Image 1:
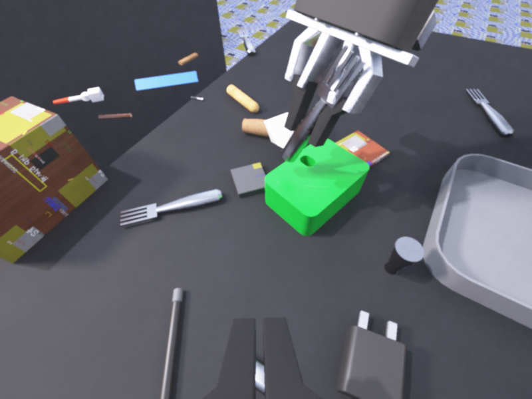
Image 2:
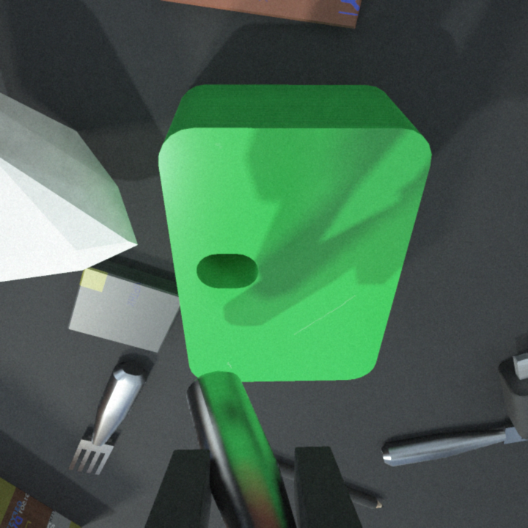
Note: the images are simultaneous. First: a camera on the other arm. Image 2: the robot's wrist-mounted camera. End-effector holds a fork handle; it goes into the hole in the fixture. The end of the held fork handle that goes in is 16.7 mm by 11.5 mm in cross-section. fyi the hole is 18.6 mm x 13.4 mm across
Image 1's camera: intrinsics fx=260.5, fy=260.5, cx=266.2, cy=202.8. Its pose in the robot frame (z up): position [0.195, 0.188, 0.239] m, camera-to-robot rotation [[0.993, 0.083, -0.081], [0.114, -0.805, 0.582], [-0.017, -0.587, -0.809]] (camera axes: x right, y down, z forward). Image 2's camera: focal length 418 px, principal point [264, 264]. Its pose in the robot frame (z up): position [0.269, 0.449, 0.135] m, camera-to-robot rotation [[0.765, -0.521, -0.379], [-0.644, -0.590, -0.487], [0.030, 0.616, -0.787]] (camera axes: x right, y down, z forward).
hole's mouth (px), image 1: [307, 160]
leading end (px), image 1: [286, 158]
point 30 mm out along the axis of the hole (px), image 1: [311, 139]
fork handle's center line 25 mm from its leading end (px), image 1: [297, 141]
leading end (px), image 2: [211, 381]
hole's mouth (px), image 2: [227, 271]
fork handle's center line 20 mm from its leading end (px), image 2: [228, 429]
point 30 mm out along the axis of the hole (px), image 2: [222, 349]
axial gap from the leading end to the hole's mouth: 19 mm
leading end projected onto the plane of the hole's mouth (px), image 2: [214, 335]
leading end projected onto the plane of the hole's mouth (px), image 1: [285, 171]
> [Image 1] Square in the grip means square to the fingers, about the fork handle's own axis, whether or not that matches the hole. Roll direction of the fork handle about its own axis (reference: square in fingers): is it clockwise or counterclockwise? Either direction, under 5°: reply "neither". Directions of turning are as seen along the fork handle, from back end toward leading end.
neither
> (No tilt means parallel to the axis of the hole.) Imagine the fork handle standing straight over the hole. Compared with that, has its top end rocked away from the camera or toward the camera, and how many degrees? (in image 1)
Toward the camera, 2 degrees.
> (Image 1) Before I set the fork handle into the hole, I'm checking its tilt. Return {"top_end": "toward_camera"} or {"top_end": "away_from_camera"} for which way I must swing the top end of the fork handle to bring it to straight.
{"top_end": "away_from_camera"}
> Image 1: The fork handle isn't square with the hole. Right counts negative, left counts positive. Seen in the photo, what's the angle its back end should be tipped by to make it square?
22°
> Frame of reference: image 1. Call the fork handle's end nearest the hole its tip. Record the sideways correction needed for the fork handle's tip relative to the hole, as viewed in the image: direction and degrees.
Right, 22°
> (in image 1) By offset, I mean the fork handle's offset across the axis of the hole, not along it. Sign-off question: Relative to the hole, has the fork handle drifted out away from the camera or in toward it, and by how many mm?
In toward the camera, 18 mm
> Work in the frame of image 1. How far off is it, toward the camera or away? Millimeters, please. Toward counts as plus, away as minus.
+18 mm
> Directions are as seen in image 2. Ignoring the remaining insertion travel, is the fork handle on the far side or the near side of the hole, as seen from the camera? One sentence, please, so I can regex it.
It is on the far side.
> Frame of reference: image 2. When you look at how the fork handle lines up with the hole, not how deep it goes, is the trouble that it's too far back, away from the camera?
Yes
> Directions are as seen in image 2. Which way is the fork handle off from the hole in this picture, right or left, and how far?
Left, 3 mm
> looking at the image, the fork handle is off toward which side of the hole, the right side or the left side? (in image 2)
the left side
